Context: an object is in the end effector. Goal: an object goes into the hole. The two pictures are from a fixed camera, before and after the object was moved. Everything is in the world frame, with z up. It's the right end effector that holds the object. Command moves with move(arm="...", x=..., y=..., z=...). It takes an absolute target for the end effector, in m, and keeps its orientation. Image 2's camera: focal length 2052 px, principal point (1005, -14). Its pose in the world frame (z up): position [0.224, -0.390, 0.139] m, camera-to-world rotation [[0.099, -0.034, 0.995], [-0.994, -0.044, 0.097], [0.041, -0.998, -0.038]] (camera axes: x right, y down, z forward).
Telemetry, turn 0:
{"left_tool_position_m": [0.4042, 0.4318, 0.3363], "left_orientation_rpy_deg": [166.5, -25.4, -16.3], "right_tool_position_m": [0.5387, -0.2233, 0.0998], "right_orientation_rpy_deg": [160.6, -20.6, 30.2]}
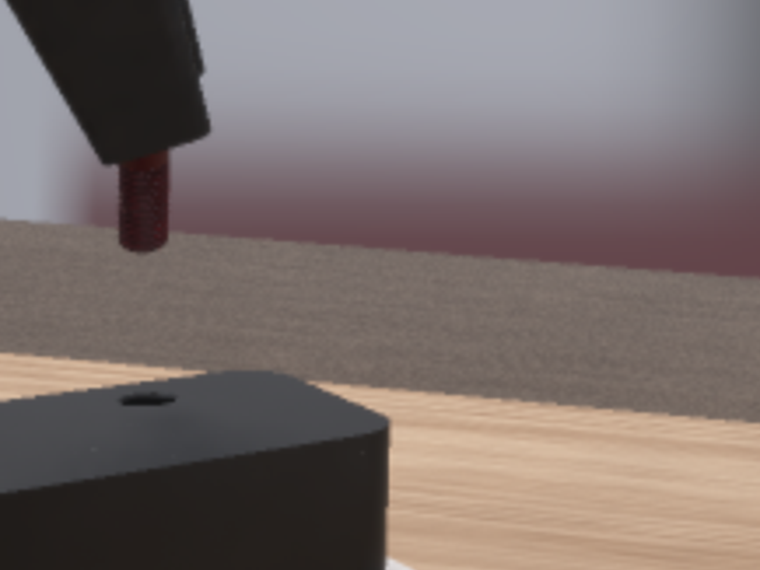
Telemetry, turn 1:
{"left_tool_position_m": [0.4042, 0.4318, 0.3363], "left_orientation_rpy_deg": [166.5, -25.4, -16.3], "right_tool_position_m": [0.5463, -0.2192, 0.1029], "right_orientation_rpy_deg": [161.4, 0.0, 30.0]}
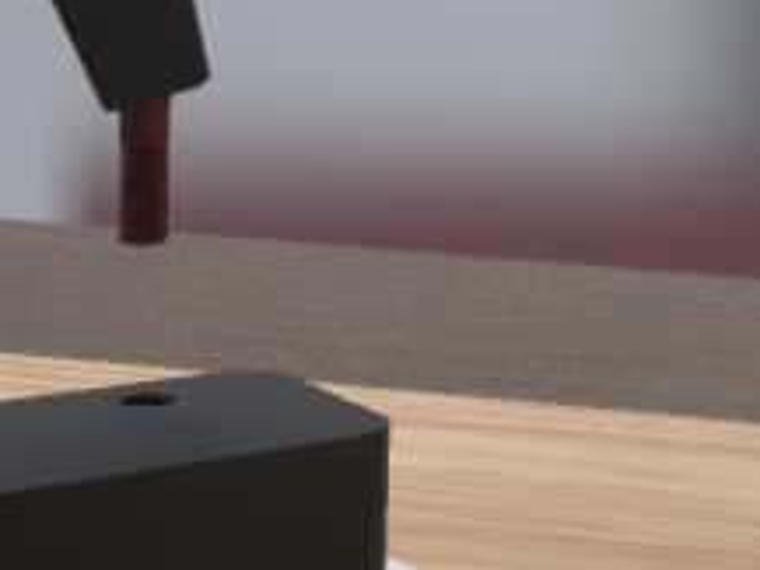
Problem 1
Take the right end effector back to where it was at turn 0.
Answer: move(arm="right", x=0.5387, y=-0.2233, z=0.0998)
